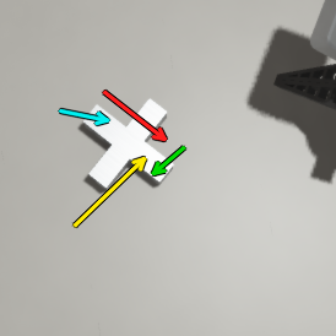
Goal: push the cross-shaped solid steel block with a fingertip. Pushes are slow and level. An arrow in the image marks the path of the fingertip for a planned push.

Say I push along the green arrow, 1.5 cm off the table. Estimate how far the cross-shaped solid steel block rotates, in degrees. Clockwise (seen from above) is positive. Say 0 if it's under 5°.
21
